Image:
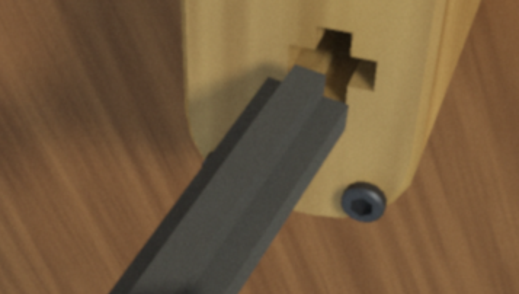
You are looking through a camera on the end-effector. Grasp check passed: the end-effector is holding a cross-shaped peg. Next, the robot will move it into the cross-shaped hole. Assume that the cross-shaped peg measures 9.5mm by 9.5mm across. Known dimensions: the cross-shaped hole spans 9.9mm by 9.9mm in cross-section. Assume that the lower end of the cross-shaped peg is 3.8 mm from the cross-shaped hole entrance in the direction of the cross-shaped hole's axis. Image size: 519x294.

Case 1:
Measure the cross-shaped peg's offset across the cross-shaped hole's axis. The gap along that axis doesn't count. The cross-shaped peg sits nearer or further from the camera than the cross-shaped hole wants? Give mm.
Further, 2.2 mm.

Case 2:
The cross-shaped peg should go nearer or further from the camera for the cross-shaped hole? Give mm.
Nearer, 2.2 mm.

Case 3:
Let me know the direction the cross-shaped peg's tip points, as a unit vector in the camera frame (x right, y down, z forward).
[0.50, -0.70, 0.51]

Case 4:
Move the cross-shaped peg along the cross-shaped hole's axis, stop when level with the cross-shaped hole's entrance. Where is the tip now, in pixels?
(319, 79)

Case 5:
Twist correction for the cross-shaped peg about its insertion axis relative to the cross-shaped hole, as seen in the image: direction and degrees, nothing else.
counterclockwise 3.5°

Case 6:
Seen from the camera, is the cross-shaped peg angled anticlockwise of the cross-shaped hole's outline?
No

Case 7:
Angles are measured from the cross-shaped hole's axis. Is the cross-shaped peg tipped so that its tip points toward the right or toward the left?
Its tip points toward the right.

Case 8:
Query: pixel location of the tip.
(309, 99)

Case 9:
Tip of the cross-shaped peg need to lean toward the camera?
No

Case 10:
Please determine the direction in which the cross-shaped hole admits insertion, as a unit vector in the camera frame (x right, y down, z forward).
[0.38, -0.70, 0.61]

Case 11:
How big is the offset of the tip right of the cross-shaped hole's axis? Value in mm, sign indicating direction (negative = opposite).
-0.6

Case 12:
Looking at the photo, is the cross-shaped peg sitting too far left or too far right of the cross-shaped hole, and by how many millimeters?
Too far left, 0.6 mm

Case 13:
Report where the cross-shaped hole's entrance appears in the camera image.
(331, 68)

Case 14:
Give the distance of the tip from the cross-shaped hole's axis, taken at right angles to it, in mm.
2.3
